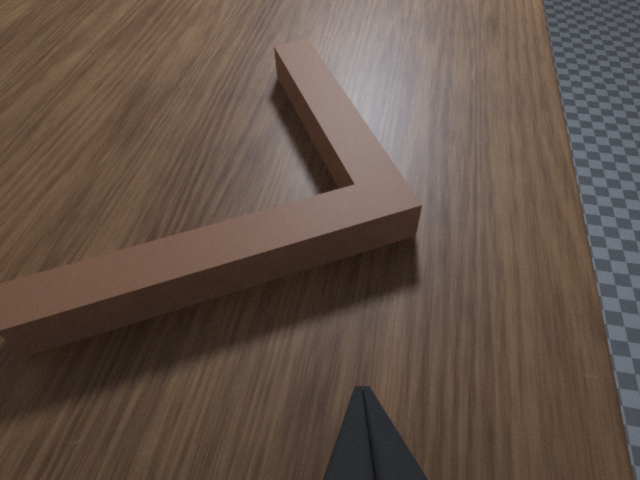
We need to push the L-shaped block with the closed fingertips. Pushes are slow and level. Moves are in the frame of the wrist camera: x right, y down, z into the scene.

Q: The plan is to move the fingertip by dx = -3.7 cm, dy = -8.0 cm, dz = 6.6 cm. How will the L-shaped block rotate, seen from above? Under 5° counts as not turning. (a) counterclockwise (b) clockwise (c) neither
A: c

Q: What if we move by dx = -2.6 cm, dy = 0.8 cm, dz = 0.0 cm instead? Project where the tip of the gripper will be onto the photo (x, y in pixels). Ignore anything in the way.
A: (286, 413)

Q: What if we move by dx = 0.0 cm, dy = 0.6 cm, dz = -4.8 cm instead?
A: (379, 479)
